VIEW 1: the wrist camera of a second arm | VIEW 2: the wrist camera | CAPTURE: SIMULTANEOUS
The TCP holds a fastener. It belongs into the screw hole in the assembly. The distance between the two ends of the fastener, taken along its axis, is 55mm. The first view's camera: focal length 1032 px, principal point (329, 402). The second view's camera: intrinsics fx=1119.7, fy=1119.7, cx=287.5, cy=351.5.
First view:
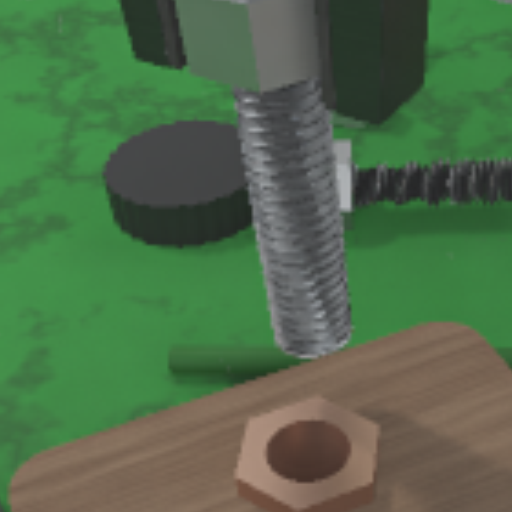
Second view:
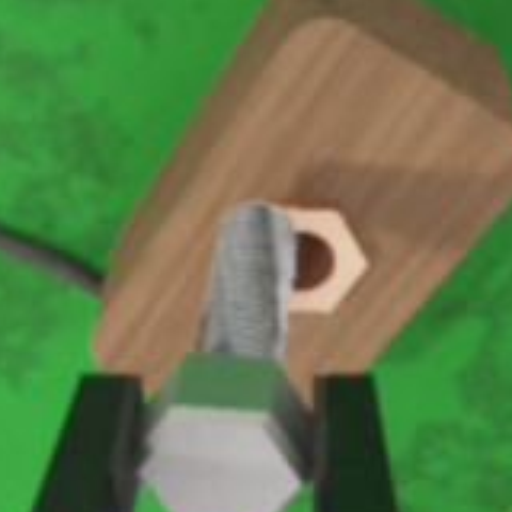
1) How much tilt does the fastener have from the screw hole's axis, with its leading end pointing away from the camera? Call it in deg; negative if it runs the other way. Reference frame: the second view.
0
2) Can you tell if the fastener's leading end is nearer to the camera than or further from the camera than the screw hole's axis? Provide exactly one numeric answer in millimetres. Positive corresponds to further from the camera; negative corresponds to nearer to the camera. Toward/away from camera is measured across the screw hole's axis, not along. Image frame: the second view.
-11.6
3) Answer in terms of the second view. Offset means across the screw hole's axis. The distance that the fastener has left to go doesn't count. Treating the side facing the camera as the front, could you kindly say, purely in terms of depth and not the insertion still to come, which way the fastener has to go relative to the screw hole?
Toward the back
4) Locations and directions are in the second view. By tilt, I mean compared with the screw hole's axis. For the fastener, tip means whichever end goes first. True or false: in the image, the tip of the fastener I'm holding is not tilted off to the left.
True
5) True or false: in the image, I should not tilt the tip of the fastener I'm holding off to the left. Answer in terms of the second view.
False
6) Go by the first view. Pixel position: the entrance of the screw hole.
(308, 450)
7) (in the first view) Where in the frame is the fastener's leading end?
(313, 334)
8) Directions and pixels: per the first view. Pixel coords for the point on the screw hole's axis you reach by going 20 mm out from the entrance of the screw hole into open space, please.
(297, 346)
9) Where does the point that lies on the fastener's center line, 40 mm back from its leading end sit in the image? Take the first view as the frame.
(278, 79)
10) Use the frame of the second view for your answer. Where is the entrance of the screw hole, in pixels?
(299, 261)
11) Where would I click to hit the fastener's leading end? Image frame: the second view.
(258, 232)
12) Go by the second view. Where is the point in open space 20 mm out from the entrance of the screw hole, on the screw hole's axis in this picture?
(298, 331)
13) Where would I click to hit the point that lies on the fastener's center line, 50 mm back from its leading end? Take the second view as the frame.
(223, 450)
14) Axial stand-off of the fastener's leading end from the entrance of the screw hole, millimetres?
10.6 mm
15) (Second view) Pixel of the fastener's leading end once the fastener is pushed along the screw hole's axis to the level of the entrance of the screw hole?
(260, 199)
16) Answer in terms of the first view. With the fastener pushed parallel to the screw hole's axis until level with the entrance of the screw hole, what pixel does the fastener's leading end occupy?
(318, 386)
